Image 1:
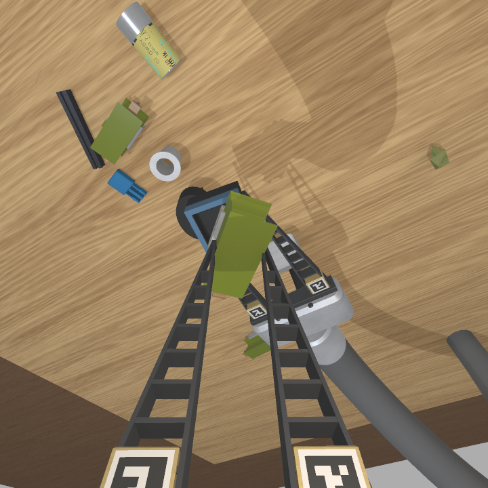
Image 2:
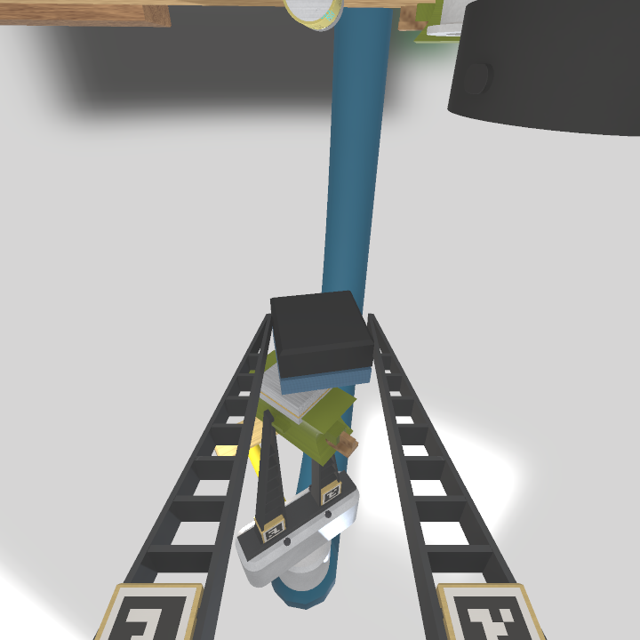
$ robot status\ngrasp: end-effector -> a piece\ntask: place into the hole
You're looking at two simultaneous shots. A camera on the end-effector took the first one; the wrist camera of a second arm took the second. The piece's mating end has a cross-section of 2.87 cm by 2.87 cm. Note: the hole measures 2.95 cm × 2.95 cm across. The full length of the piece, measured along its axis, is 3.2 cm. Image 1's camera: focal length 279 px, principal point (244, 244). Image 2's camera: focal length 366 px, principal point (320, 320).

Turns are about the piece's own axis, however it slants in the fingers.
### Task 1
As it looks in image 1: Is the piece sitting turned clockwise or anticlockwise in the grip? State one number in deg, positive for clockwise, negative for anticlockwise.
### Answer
19

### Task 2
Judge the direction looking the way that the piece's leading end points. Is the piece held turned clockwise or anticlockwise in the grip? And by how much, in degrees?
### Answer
19° clockwise
